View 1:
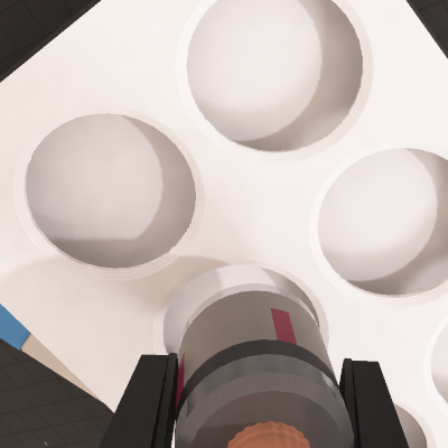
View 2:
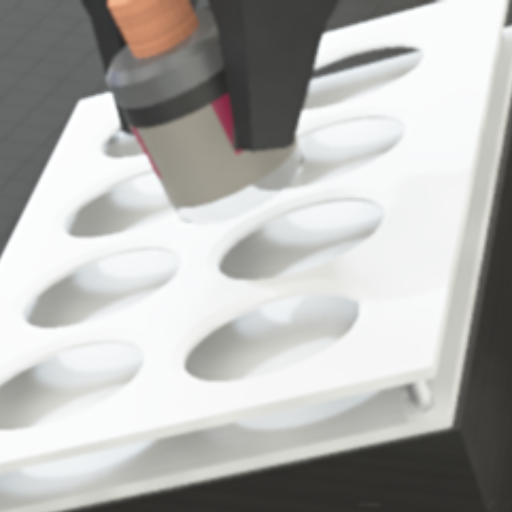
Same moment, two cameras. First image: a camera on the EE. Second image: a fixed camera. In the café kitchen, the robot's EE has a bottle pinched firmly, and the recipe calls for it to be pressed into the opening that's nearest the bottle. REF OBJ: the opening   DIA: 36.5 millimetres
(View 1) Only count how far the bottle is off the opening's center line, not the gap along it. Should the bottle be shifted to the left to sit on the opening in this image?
Yes

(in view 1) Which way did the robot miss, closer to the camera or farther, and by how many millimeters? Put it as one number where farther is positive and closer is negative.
-7.8 mm

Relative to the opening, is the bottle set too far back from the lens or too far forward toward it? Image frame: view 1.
Too far forward toward the lens, 7.8 mm.

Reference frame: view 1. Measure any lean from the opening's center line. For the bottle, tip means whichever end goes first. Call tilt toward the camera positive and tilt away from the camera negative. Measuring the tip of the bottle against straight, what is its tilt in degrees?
-5°

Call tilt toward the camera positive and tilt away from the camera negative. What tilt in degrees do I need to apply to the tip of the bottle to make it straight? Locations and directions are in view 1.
+5°

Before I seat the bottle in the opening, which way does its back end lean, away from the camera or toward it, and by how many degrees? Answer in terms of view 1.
Toward the camera, by 5 degrees.

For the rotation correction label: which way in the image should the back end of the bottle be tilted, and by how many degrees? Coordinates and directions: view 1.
Left, 5°
